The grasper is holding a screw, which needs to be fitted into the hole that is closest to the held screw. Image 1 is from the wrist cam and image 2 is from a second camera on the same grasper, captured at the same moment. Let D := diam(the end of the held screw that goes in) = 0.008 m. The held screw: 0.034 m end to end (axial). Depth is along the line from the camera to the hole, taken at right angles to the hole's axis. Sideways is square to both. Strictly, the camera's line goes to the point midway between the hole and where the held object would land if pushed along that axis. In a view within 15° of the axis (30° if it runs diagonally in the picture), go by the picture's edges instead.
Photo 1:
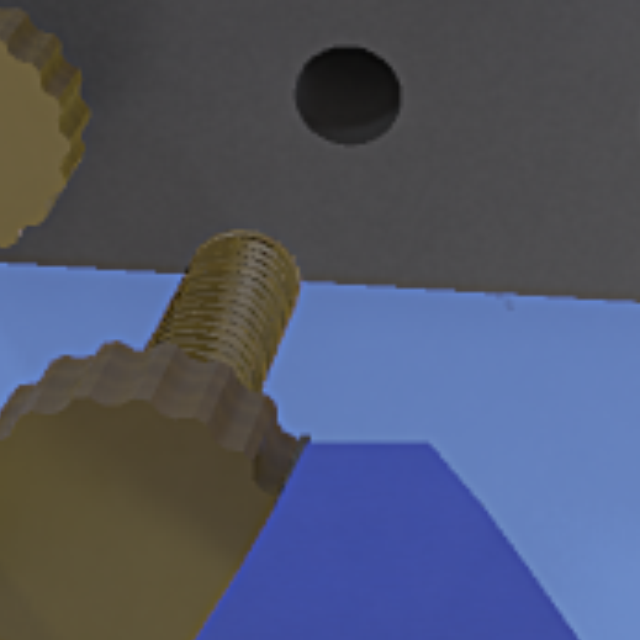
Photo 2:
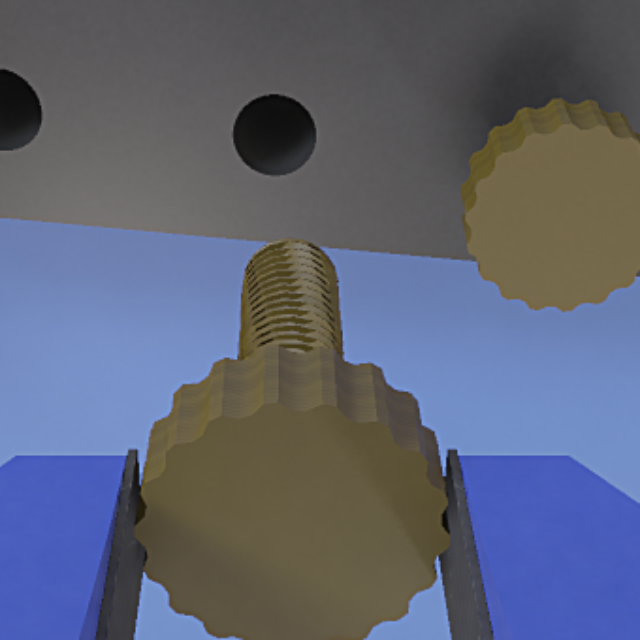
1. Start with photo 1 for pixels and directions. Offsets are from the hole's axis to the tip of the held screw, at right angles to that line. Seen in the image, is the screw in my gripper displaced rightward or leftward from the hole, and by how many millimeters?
Leftward, 2.1 mm

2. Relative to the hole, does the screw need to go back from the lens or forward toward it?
Forward toward the lens, 1.5 mm.

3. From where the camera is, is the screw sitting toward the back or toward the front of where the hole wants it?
back

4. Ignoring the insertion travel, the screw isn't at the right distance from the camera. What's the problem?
It's too far from the camera.

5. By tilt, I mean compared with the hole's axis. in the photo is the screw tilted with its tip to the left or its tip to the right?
right
